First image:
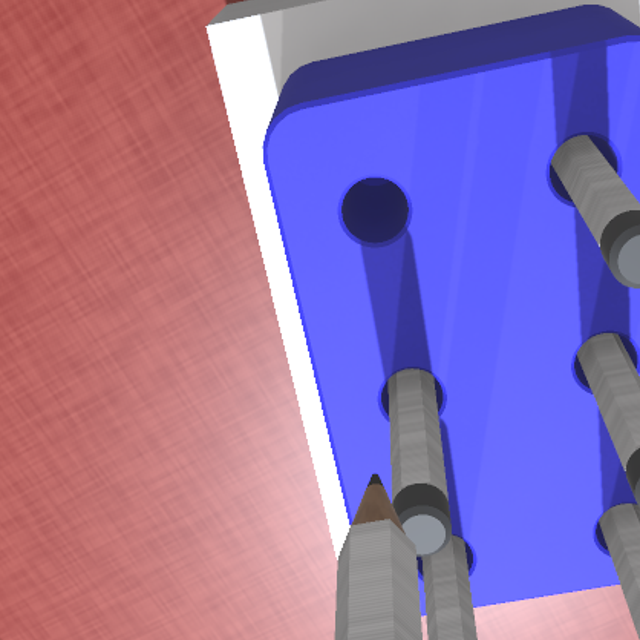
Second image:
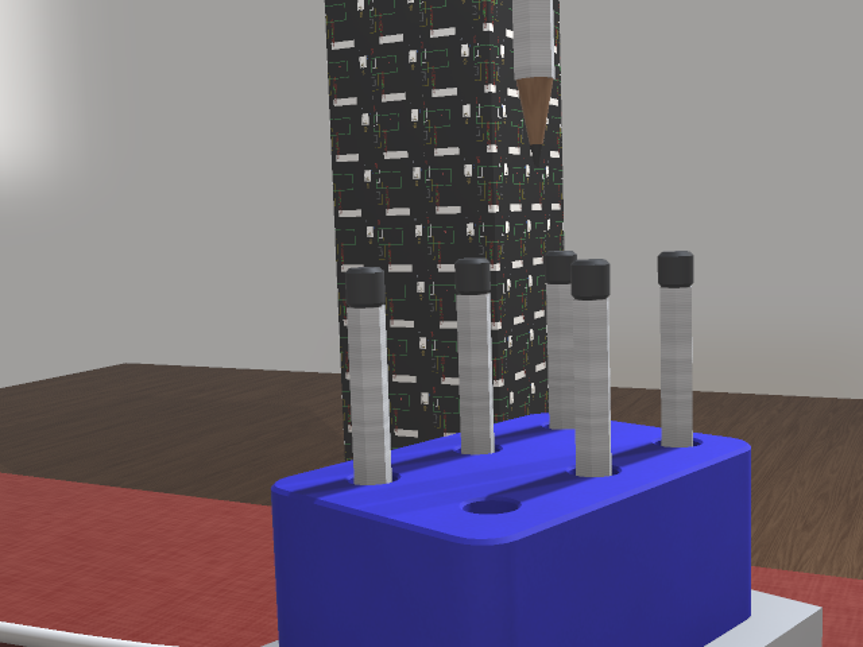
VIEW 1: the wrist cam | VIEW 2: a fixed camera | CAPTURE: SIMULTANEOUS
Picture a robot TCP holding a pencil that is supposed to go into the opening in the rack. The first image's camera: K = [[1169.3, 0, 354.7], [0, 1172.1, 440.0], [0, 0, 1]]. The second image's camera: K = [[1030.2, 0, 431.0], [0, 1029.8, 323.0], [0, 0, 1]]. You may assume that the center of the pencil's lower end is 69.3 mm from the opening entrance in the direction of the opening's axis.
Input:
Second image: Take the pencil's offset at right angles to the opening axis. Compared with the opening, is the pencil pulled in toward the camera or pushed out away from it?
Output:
Pushed out

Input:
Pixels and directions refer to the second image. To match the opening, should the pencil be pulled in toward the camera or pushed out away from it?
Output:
Pulled in

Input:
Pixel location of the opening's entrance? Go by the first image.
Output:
(375, 211)

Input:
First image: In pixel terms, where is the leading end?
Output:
(375, 476)

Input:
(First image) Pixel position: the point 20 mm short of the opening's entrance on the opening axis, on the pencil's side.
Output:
(375, 246)

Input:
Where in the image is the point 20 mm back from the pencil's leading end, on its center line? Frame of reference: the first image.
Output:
(376, 563)

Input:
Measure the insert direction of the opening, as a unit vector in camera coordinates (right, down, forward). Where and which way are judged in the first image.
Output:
[0.01, -0.45, 0.89]

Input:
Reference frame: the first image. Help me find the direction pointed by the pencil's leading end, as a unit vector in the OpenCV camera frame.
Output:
[0.01, -0.45, 0.89]

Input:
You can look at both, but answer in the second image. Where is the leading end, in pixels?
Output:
(536, 166)

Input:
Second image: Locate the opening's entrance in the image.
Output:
(490, 505)

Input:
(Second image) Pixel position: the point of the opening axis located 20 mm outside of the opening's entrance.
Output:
(487, 409)

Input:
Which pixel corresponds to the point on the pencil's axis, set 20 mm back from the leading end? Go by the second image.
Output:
(534, 67)

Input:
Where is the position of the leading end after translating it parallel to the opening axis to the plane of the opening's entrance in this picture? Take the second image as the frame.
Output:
(544, 492)

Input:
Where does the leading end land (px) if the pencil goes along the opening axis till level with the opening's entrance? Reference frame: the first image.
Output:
(374, 291)
